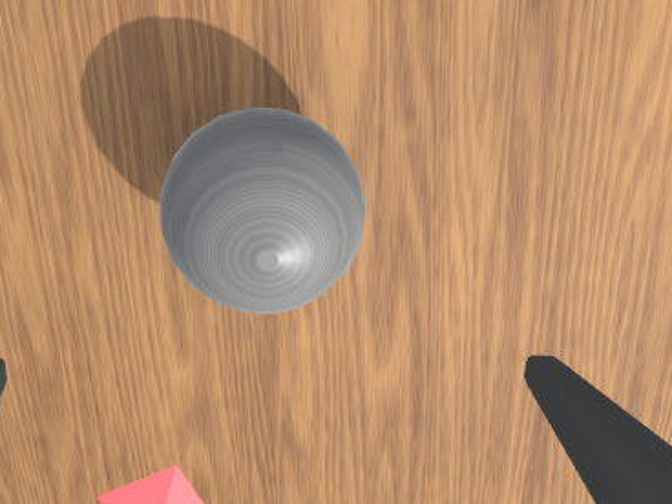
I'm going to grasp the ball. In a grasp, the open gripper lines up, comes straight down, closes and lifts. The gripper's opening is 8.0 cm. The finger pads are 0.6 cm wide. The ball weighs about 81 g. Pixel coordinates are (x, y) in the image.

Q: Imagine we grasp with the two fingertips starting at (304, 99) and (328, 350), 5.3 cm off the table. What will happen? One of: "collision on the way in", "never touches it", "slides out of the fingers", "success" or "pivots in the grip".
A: slides out of the fingers
